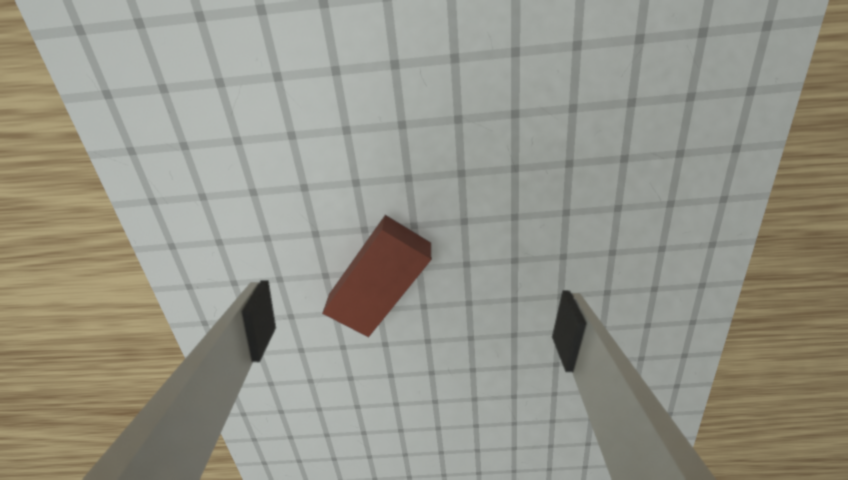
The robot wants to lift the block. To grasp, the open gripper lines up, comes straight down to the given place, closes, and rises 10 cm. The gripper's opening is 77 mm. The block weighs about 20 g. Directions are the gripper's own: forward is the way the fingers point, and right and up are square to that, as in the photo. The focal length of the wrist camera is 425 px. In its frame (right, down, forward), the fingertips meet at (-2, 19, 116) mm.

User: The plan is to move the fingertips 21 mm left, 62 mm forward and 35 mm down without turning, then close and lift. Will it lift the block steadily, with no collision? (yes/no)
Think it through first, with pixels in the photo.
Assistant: Open fingertips: (281, 281) and (457, 287)
Their height above the table: 20 mm
Way in: clear.
Between the pads: nothing. They close 4 mm short of it.
Answer: no

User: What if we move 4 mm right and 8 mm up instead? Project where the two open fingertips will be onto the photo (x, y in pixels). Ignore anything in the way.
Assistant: (285, 279) and (577, 289)

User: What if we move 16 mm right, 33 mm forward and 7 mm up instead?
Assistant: (349, 228) and (580, 236)

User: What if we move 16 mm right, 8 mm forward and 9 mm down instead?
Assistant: (341, 312) and (597, 321)

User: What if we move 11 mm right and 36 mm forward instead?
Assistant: (337, 243) and (559, 251)

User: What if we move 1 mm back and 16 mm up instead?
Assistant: (264, 254) and (568, 265)

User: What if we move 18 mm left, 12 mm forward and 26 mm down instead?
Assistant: (238, 345) and (475, 353)

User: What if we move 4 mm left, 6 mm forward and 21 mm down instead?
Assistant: (274, 347) and (525, 355)

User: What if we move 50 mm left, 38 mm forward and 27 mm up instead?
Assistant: (143, 158) and (385, 167)
